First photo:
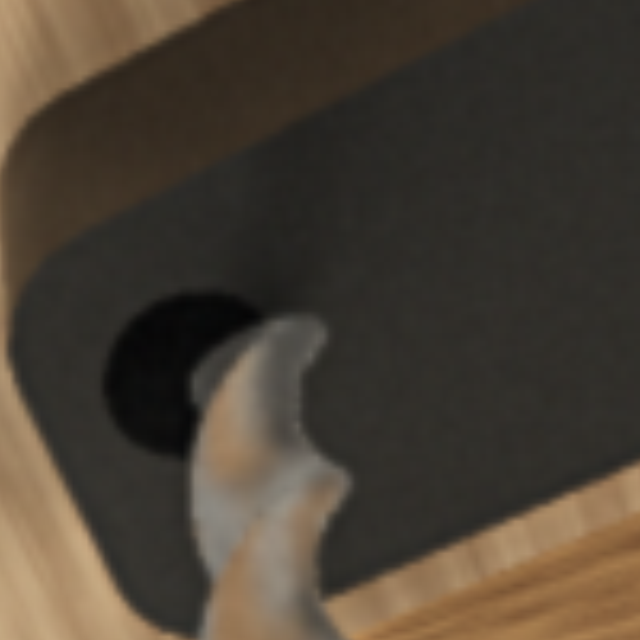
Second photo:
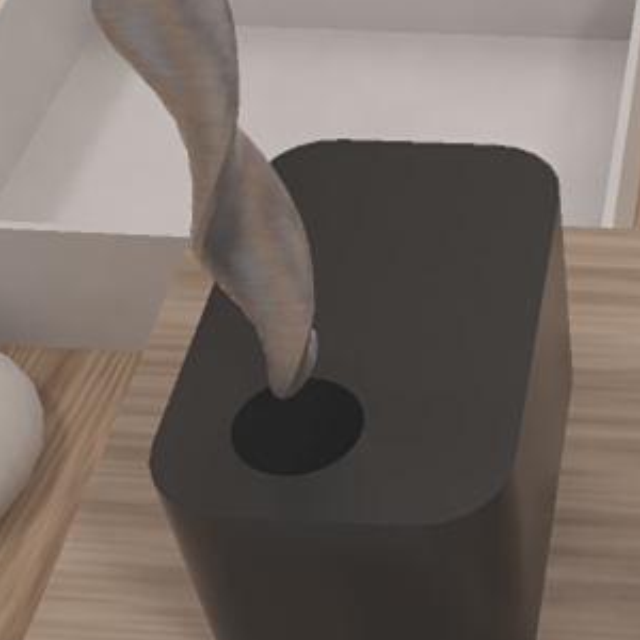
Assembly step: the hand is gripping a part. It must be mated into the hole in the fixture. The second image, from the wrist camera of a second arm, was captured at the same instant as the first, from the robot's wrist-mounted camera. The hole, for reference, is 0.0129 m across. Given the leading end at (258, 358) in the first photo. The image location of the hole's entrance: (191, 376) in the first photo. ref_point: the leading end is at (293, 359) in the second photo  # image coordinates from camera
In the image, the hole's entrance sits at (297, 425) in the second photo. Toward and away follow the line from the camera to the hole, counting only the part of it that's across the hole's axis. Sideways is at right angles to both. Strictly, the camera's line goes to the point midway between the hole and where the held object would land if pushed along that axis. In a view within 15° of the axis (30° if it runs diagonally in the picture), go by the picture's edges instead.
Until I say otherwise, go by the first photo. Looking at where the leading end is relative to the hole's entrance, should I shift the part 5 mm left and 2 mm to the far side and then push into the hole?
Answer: Not yet. Tilt the part's rear end 3 deg right and 2 deg to the far side, pivoting on its leading end. Then make that move, and slide it straight in.
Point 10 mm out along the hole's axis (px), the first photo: (204, 434)
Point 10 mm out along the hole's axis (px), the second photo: (277, 353)
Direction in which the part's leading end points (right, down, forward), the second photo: [0.06, 0.63, 0.77]
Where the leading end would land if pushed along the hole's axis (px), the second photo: (300, 388)
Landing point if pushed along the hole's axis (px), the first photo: (252, 335)

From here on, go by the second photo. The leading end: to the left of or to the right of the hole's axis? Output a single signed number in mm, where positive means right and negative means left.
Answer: 1

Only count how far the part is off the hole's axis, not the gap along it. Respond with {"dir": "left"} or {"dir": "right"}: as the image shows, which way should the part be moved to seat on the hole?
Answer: {"dir": "left"}
